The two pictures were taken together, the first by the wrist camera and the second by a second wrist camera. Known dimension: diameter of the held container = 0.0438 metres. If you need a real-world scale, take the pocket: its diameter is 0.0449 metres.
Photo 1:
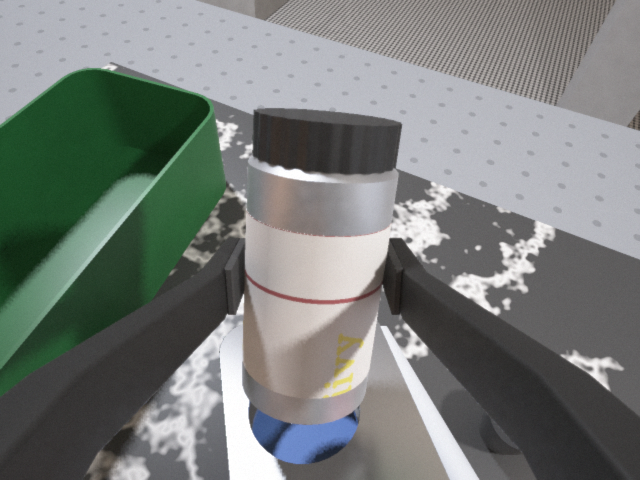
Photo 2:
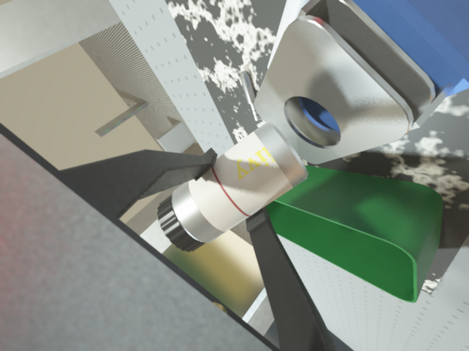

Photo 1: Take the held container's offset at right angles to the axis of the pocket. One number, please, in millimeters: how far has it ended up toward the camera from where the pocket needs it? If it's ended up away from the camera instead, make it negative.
+5.1 mm
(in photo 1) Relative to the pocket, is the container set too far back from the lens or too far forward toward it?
Too far forward toward the lens, 5.1 mm.
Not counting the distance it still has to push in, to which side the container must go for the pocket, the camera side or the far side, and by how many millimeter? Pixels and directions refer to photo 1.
To the far side, 5.1 mm.
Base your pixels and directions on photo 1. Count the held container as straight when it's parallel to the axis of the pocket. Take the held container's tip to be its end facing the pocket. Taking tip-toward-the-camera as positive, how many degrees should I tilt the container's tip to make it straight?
-19 degrees
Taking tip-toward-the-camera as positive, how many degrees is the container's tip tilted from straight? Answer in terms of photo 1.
19 degrees
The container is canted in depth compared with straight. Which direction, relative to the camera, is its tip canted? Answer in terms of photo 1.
Toward the camera
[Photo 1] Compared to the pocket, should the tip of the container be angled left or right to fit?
Right.
